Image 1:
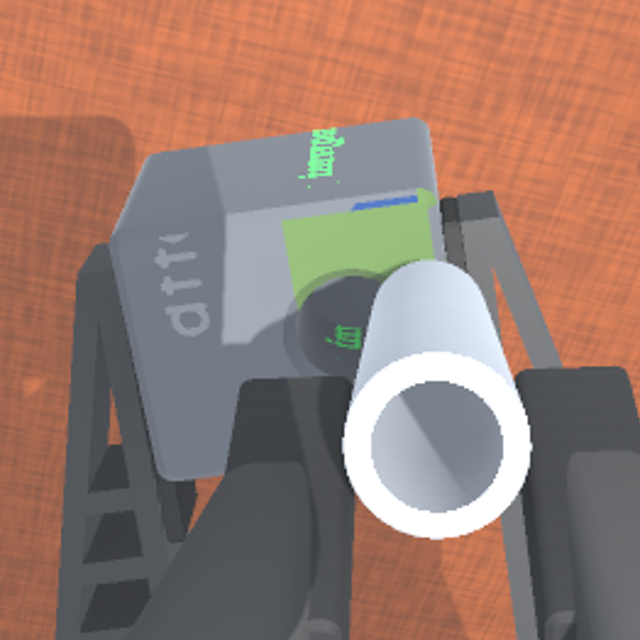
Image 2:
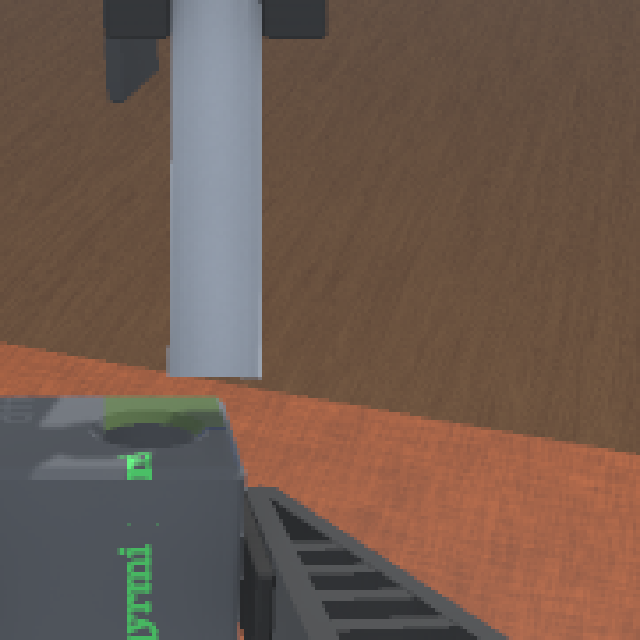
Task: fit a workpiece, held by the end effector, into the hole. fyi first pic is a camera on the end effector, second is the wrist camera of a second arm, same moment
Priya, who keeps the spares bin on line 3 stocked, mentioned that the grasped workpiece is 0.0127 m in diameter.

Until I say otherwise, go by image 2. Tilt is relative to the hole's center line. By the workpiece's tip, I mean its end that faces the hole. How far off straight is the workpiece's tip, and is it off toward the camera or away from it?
16.6°, toward the camera

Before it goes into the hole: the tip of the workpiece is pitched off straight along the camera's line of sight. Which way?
Toward the lens

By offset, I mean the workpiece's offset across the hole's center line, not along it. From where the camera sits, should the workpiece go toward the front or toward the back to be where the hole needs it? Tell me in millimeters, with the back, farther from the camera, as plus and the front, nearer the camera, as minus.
-4 mm

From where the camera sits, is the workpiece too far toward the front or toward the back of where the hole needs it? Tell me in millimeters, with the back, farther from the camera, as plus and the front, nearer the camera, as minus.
+4 mm

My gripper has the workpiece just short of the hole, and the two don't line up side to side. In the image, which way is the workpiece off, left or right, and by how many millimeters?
Right, 9 mm

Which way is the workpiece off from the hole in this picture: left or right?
right
